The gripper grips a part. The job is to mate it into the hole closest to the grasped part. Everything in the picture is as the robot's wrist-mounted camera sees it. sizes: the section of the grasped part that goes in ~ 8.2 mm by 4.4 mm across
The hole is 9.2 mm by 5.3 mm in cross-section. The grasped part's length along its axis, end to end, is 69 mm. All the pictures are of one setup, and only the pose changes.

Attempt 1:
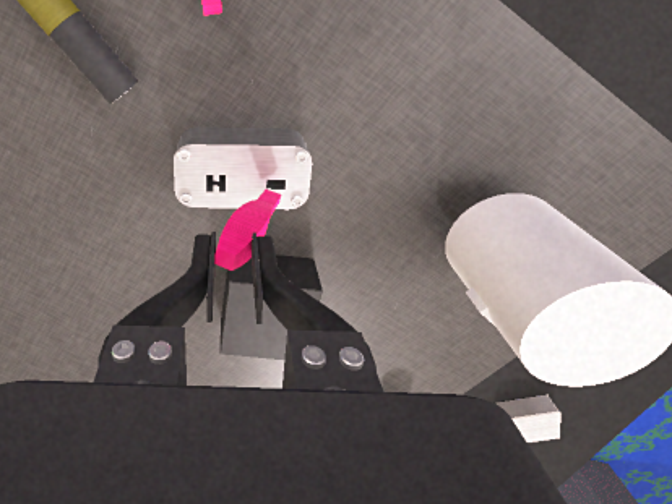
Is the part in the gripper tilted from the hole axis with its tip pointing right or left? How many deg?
16 deg right

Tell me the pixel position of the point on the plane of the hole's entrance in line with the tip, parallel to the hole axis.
(271, 190)

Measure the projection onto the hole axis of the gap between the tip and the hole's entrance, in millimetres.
5.3

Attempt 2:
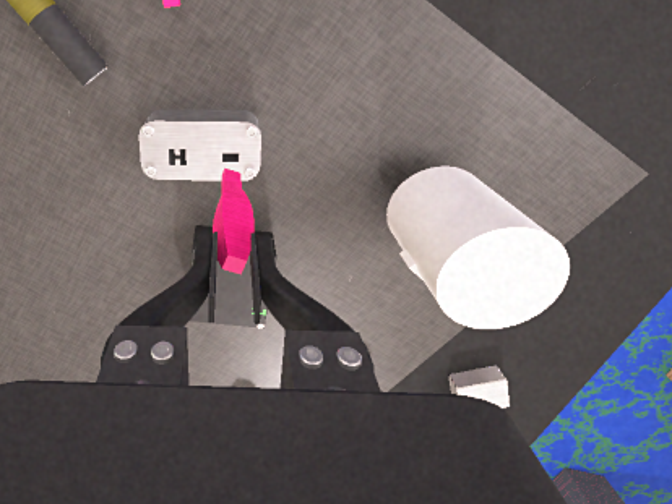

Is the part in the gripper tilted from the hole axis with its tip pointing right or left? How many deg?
1 deg left

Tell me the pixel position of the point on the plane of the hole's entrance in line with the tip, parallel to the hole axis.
(231, 152)

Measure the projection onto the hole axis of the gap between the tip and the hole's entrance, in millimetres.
28.8

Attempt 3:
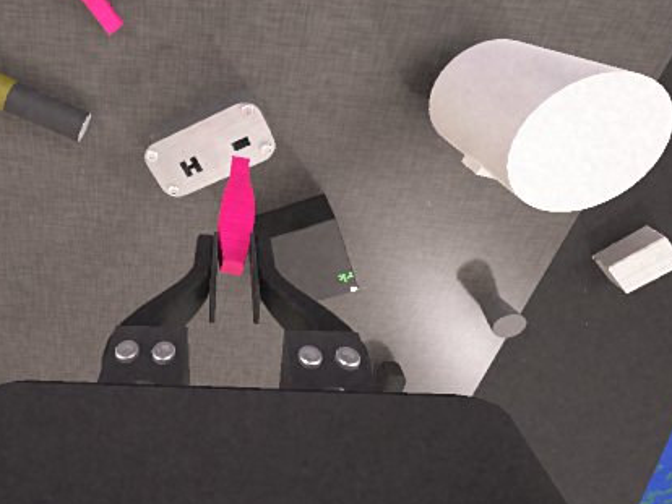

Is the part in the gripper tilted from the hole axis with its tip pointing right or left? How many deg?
5 deg right

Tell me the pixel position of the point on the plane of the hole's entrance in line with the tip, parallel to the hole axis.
(238, 143)

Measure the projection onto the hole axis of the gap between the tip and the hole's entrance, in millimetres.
20.5
